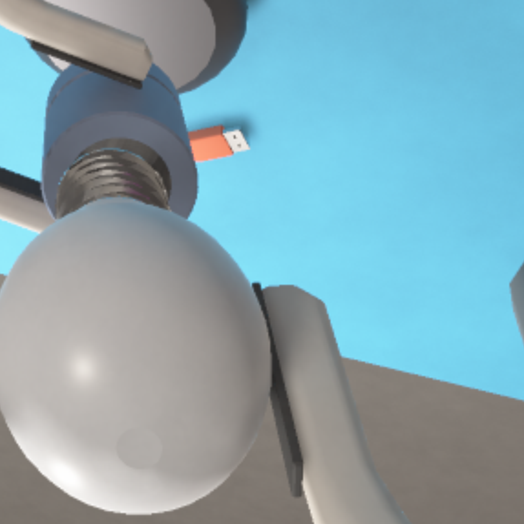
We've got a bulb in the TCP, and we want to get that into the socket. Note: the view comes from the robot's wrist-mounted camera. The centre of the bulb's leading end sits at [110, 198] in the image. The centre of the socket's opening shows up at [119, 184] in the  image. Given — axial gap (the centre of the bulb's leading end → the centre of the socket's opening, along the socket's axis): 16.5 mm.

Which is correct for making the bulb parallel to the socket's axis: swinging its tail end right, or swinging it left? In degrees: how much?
1° left
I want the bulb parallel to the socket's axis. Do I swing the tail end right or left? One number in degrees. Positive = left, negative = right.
1
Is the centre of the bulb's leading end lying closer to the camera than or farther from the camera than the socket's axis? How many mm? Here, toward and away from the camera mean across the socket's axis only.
8 mm closer
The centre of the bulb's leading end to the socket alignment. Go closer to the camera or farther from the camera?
Farther
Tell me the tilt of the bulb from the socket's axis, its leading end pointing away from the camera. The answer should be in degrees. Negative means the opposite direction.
5
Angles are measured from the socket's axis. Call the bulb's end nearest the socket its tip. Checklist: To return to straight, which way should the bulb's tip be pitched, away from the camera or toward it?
The tip should be pitched 5° toward the camera.
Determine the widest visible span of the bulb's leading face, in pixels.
107
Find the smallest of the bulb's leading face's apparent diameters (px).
100
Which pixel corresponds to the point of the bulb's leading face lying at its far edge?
[114, 248]
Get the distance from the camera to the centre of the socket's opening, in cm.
14.1 cm
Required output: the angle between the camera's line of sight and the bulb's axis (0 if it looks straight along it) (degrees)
26
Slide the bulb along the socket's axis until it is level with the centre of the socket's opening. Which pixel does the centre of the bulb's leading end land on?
[106, 135]
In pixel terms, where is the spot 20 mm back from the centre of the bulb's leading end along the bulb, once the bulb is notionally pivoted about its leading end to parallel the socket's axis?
[117, 302]
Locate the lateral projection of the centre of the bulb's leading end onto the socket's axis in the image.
[125, 253]
